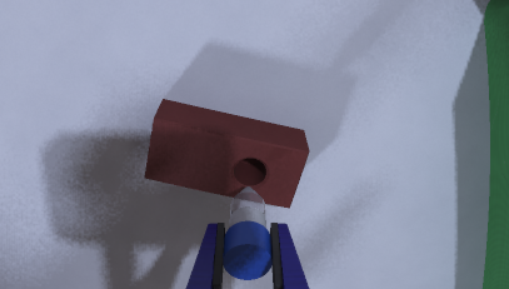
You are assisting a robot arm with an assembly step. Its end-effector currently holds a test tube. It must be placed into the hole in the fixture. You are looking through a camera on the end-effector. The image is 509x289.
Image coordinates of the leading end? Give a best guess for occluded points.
[248, 189]
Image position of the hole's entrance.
[250, 173]
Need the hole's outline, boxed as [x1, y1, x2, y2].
[233, 159, 266, 187]
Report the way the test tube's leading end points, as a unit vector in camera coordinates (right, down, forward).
[0.01, -0.33, 0.94]
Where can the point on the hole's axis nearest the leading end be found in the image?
[250, 184]
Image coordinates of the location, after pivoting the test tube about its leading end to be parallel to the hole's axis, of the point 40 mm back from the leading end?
[248, 261]
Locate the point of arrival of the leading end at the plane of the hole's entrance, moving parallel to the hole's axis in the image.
[248, 179]
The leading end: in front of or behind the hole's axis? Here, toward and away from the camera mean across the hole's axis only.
behind
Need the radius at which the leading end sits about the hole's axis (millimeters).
3 mm
